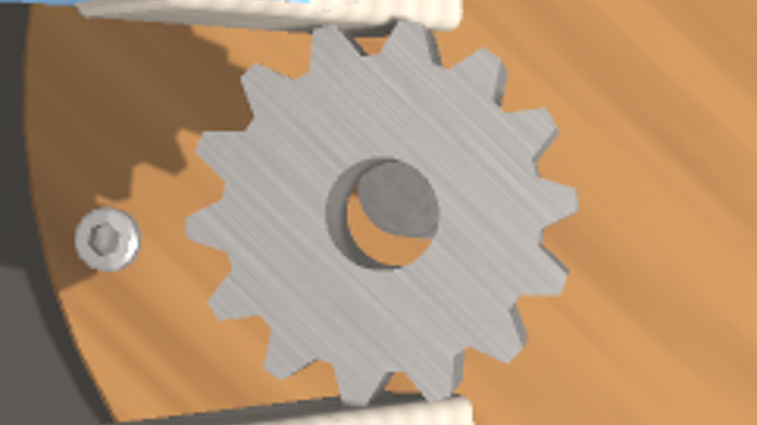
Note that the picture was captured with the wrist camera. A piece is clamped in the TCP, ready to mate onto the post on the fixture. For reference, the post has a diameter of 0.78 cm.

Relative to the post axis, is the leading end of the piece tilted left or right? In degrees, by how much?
8° left

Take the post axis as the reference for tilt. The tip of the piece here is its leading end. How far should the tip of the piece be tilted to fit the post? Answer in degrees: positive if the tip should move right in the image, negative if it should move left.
+8°

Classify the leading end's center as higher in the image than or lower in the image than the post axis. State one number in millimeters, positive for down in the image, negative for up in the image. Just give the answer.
2.4
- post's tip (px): (399, 188)
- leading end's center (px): (399, 213)
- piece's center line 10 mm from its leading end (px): (386, 214)
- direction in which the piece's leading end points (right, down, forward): [-0.04, -0.04, 1.00]

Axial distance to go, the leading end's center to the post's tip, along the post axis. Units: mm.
Can't tell exactly when looking along the axis: about 0 to 17 mm. A look from the side would settle it.
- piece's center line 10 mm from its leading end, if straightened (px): (366, 208)
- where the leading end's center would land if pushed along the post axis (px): (422, 217)
